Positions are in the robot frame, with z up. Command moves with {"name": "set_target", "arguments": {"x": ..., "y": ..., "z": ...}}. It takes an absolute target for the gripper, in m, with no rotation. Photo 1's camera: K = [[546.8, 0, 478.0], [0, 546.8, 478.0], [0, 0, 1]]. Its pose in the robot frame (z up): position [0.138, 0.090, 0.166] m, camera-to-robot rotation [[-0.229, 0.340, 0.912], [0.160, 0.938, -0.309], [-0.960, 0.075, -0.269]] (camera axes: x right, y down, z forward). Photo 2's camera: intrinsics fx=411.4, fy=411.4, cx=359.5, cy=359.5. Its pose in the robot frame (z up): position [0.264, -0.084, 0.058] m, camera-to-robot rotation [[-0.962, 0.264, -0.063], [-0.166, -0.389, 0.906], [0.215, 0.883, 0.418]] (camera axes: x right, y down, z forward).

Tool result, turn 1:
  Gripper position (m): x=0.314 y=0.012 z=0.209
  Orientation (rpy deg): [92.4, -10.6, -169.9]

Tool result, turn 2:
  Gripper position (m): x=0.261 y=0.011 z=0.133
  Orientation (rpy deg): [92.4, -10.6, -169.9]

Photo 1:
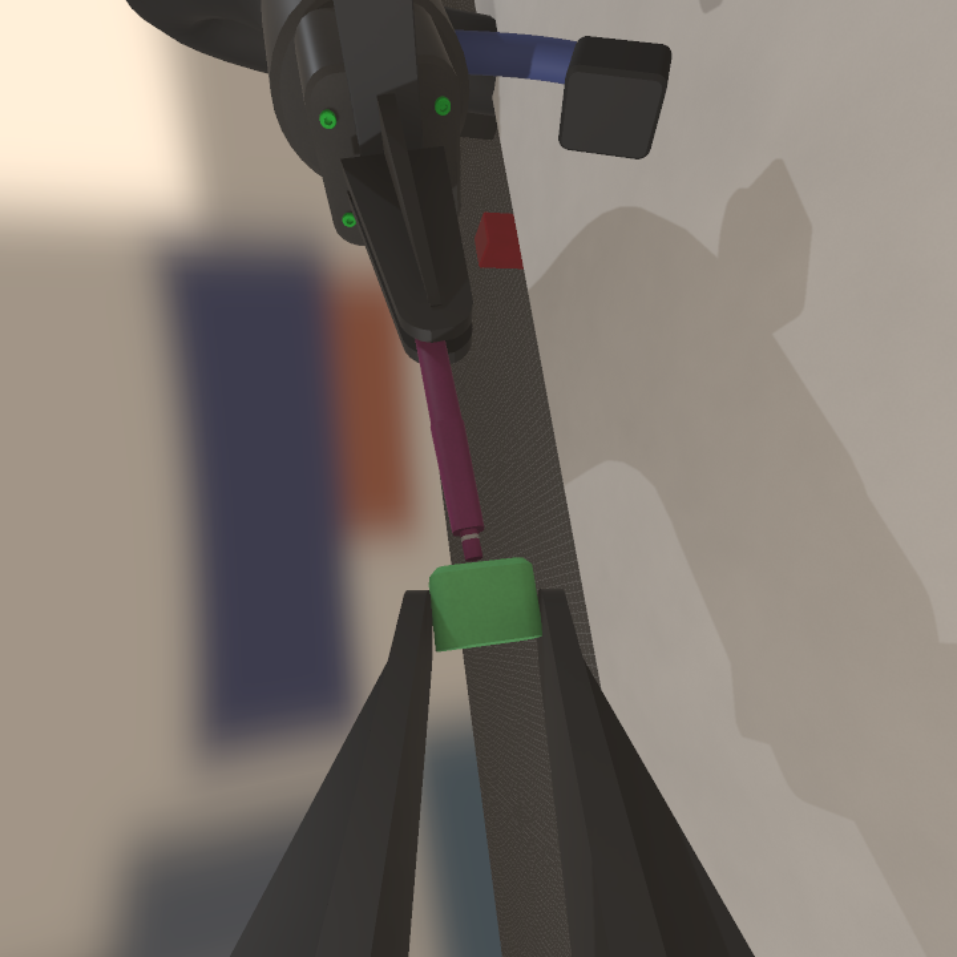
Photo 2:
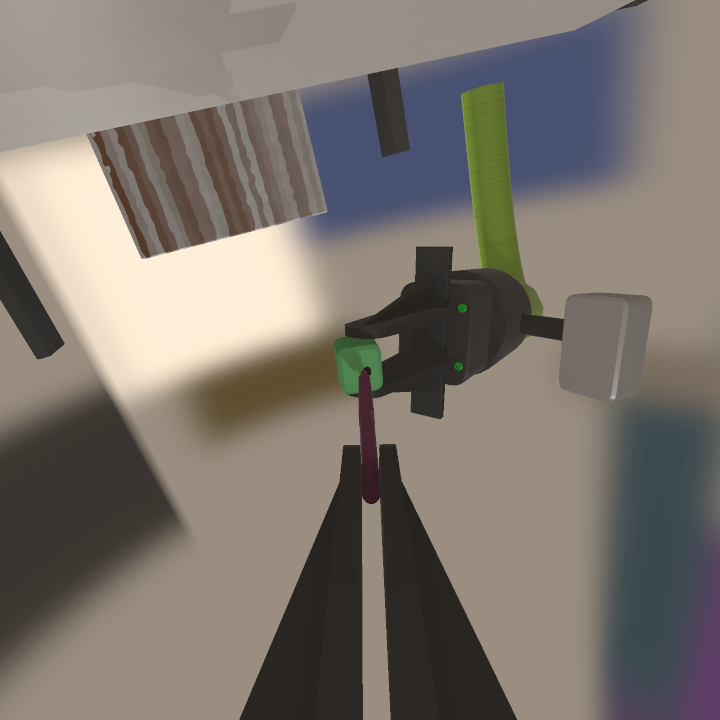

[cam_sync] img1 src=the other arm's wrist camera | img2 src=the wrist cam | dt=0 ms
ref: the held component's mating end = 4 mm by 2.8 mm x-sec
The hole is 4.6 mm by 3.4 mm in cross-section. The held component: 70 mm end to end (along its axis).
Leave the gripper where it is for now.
{"name": "set_target", "arguments": {"x": 0.261, "y": 0.011, "z": 0.133}}
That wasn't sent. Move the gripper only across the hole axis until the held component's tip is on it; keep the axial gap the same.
{"name": "set_target", "arguments": {"x": 0.259, "y": 0.011, "z": 0.133}}
